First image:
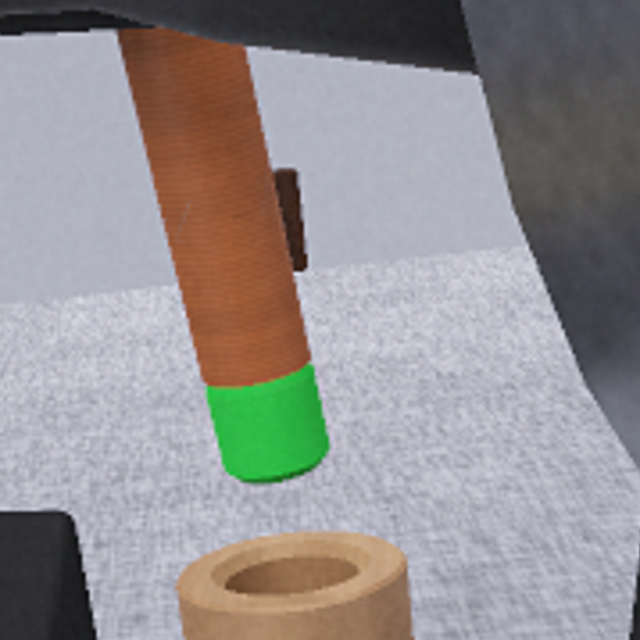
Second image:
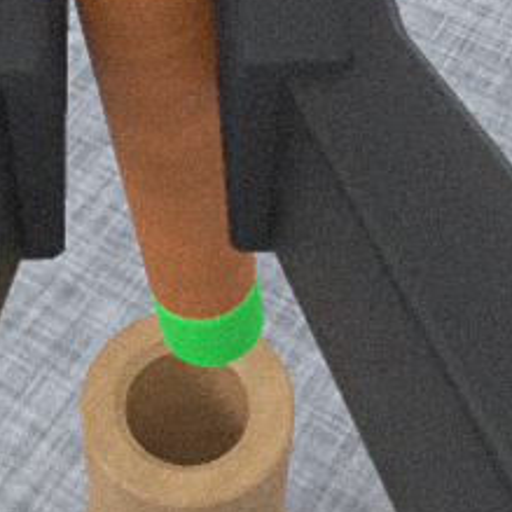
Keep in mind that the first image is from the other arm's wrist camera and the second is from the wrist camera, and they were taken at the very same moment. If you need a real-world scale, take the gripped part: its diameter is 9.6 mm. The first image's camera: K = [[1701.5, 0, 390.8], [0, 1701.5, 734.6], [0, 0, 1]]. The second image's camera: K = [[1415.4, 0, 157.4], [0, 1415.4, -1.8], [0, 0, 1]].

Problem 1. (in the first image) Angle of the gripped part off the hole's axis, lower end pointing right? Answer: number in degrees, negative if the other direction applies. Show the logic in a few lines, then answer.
Lower end at (279, 467)
30 mm back along its center line: (198, 116)
If it were straight, that would be at (235, 107)
The difference has a component of 37.5 px left
At about 12.5 px/mm, that's 37.5 / 12.5 = 3.0 mm
Its rear end leans asin(3.0 / 30) = 6° that way, so its lower end points right
Final answer: 6
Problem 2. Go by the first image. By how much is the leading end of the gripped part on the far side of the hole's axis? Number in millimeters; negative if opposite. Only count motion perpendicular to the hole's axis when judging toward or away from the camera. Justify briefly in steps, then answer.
The first image: lower end at (279, 467), hole at (290, 566)
The second image: lower end at (213, 324), hole at (187, 401)
Let g be the gap along the axis, d the offset away from the first image's camera, and s the offset to the right in the first image
s ≈ 0.1 mm
In the first image it looks 8.8 mm out along the axis: 0.95 g + 0.32 d = 8.8
In the second image it looks 6.8 mm out along the axis: 0.46 g + 0.74 d - 0.48 s = 6.8
Solving: g = 7.8 mm, d = 4.4 mm
Final answer: 4.4
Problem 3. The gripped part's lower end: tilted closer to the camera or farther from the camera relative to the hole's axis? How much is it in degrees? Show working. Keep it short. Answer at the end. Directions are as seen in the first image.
If it were straight, the gripped part would be seen about 74° from end-on
It's seen about 70° from end-on
Its rear end leans 74 - 70 = 4° closer to the camera, so its lower end points farther from the camera
Final answer: 4 degrees farther
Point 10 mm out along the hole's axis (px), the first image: (277, 456)
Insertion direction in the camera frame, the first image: [0.09, 0.90, 0.42]
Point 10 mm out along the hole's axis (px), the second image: (187, 347)
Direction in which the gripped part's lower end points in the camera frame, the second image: [0.14, 0.68, 0.72]
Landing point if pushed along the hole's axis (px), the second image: (211, 367)
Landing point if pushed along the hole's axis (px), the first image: (289, 551)
